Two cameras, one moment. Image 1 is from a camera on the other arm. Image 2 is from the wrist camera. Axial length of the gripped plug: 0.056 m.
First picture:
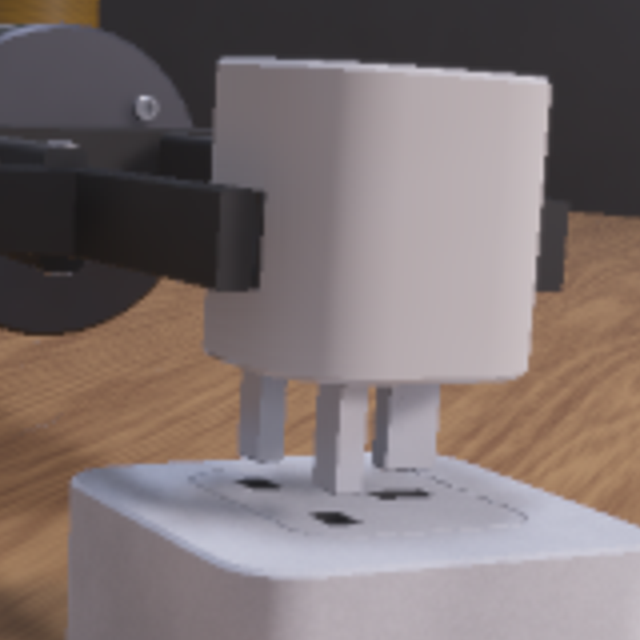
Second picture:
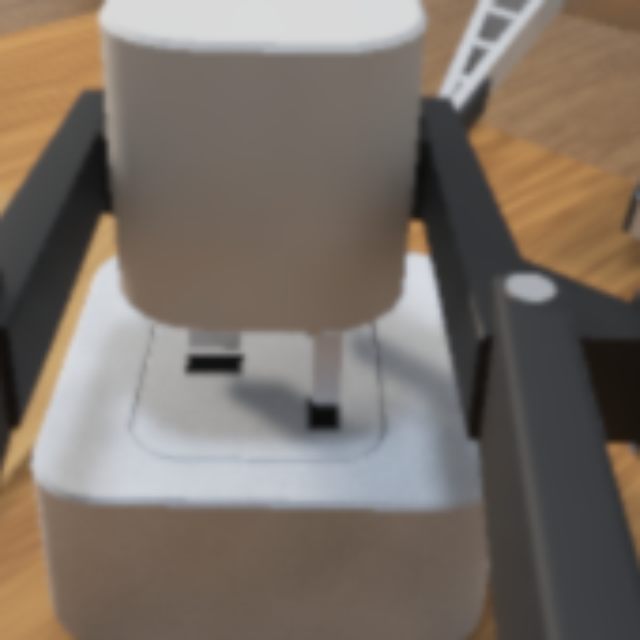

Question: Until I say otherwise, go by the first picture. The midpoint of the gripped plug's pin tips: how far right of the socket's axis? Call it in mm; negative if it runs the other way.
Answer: 0
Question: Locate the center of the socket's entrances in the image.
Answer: [355, 497]
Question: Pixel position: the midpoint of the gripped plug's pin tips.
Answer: [356, 471]
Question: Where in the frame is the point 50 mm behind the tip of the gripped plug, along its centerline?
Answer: [380, 111]
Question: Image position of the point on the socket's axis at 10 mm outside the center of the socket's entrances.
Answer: [359, 426]
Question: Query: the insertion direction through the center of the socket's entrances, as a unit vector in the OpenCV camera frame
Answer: [-0.07, 0.94, 0.34]
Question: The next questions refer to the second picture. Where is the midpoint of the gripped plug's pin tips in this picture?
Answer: [263, 344]
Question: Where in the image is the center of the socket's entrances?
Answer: [262, 364]
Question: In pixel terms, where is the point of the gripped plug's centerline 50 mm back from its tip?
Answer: [265, 40]
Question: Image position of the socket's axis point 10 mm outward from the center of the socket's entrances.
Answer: [262, 312]
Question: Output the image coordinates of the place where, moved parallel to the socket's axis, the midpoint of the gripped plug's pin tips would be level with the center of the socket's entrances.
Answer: [263, 363]
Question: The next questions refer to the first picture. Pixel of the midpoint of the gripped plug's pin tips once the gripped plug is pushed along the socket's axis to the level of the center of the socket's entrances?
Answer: [355, 497]
